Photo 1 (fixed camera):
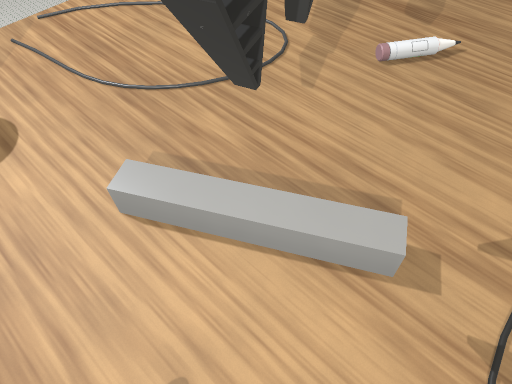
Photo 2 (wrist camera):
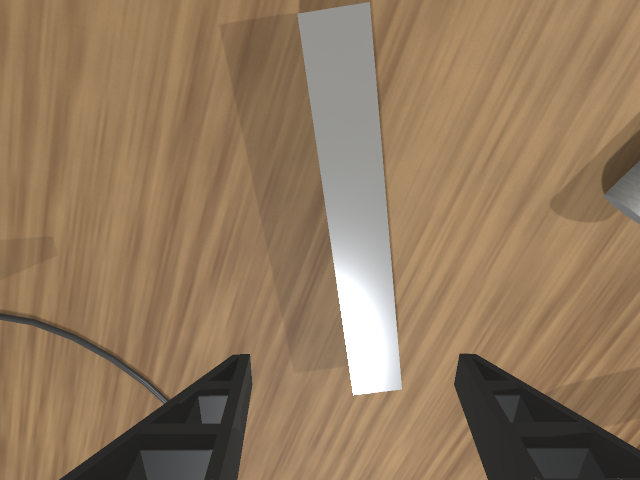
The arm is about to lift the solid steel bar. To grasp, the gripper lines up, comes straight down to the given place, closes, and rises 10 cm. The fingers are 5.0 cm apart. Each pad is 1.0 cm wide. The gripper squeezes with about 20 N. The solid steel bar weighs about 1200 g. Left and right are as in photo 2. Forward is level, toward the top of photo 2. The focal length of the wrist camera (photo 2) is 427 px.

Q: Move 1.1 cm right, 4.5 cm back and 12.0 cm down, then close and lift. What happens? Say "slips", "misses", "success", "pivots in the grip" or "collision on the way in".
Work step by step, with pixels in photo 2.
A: Open fingertips: (307, 282) and (399, 282)
Their height above the table: 1.1 cm
Way in: clear.
The fingers overlap it by 1.7 cm from their tips.
Width at the pads: 2.9 cm
Once gripped, the pads press on it about 5° from head-on.
Weight: about 1200 g
Center of mass: (356, 226), 3.5 cm horizontally from the middle of where it's gripped
That's more twist than the pads can resist.
Answer: pivots in the grip

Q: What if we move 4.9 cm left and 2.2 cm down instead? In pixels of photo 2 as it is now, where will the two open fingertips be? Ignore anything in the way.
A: (89, 319) and (263, 319)
